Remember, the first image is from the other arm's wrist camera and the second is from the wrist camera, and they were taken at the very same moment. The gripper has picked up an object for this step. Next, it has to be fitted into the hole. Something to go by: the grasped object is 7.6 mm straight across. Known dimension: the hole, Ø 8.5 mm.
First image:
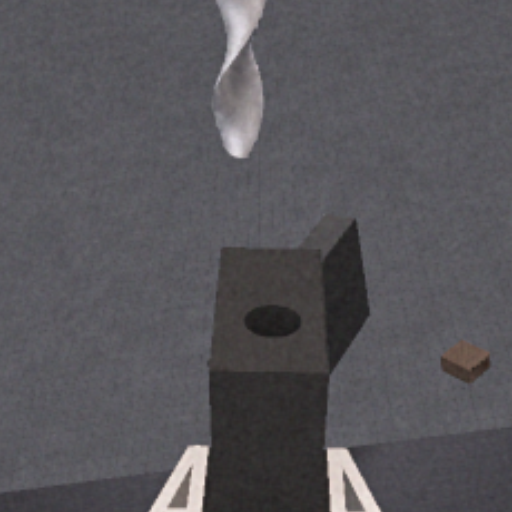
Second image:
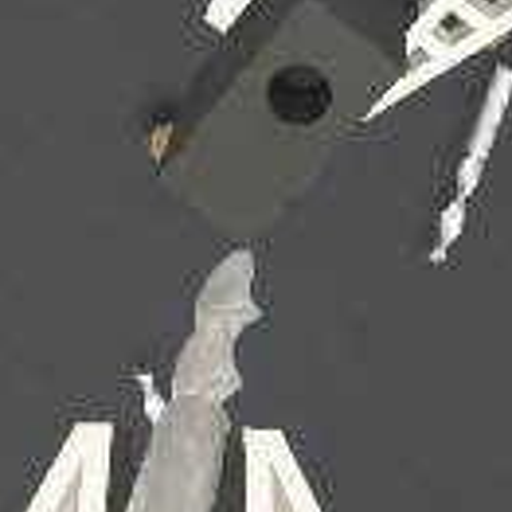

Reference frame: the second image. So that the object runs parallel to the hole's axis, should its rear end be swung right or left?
right
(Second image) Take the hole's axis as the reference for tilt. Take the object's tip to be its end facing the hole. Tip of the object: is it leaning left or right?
Right.
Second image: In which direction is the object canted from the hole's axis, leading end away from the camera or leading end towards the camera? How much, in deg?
away, 1°
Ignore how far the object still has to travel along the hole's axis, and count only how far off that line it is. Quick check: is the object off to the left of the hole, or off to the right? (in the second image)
It's off to the left.
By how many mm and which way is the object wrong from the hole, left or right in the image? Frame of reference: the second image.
3.3 mm left
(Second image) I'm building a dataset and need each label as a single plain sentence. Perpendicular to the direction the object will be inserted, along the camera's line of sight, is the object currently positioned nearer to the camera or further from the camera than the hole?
It is positioned further from the camera.
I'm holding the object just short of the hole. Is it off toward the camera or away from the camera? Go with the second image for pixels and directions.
It's off away from the camera.
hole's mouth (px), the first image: (272, 320)
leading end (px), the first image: (236, 148)
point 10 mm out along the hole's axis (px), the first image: (273, 262)
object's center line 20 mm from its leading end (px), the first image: (239, 23)
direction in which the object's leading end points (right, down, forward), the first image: [-0.01, 0.71, 0.70]
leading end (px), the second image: (237, 276)
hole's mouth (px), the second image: (298, 95)
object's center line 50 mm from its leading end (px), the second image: (181, 469)
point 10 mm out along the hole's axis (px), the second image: (295, 118)
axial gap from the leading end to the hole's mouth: 19.5 mm
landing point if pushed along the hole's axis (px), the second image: (249, 219)
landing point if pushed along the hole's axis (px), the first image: (238, 258)
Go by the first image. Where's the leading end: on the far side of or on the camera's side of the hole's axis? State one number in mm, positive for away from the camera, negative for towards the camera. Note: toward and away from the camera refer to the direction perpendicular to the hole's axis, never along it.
+18.1
